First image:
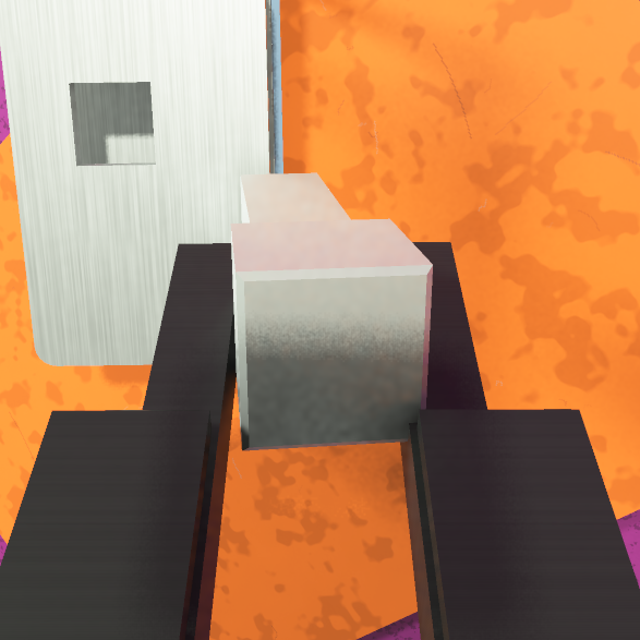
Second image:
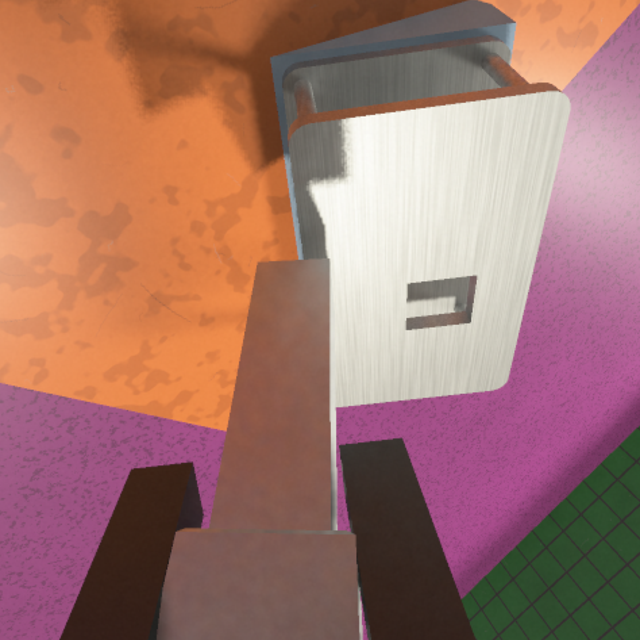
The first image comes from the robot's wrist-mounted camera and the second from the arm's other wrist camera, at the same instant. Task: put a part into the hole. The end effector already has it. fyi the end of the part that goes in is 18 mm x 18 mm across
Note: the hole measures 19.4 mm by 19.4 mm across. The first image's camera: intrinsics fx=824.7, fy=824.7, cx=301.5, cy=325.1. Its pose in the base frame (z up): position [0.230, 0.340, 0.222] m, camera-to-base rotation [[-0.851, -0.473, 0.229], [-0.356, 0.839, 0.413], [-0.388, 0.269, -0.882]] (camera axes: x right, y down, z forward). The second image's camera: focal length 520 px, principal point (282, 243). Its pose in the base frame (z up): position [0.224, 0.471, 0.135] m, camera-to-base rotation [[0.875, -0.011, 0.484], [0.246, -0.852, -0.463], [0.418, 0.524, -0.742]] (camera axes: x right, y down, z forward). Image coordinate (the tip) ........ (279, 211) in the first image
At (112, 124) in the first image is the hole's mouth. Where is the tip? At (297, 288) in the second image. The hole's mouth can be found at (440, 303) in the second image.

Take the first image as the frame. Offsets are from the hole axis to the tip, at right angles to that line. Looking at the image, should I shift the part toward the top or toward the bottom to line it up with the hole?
Shift it toward the top of the image.
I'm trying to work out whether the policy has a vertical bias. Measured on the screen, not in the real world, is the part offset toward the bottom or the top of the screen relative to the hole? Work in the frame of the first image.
Bottom
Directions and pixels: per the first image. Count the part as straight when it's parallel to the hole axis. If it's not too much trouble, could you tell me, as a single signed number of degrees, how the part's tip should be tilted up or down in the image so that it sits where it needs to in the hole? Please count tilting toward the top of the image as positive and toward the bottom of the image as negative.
-3.2°
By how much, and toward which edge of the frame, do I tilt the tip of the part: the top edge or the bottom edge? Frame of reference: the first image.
3.2° toward the bottom edge
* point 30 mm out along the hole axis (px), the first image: (80, 132)
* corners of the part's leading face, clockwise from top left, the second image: (257, 262), (330, 258), (334, 312), (267, 315)
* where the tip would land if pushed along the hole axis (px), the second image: (295, 267)
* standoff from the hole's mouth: 0.0080 m
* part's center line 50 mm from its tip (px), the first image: (300, 269)
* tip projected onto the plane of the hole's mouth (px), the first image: (280, 206)
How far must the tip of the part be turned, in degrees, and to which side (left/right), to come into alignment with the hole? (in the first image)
6.1 degrees, right
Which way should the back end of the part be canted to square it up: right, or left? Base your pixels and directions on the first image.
It should be canted left.
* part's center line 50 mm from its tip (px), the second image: (283, 471)
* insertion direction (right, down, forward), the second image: [-0.04, -0.62, 0.78]
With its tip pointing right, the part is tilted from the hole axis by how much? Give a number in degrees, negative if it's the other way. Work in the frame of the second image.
5.5
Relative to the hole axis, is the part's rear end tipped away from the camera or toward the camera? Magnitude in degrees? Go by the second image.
toward, 4.2 degrees
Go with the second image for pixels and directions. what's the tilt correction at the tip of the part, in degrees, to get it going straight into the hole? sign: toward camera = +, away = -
+4.2°
